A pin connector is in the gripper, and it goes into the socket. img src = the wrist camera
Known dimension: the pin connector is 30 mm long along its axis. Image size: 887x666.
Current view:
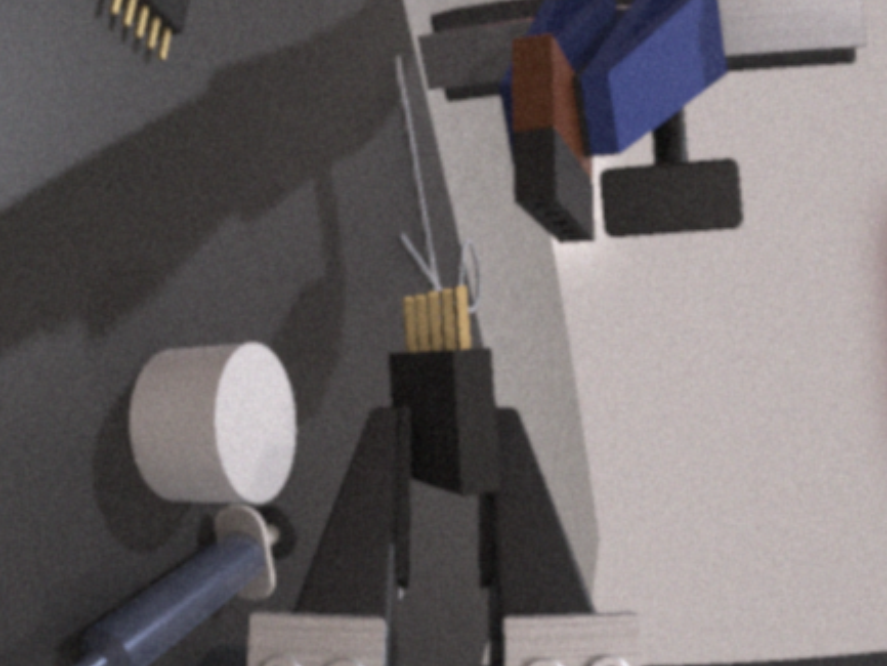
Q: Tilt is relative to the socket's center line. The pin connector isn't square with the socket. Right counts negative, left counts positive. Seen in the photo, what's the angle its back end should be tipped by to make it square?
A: 4°
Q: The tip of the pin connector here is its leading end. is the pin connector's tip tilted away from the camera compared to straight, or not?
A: no
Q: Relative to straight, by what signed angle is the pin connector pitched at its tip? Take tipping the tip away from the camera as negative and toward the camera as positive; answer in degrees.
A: +6°
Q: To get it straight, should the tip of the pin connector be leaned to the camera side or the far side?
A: Lean it 6° to the far side.
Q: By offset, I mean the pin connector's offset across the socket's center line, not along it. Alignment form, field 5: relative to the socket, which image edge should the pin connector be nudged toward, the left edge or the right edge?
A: Right edge
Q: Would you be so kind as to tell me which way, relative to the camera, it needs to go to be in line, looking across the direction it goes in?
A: Toward the camera
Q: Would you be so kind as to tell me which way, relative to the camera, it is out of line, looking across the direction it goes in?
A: Away from the camera
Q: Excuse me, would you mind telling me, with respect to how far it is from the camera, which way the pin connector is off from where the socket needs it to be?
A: Too far from the camera
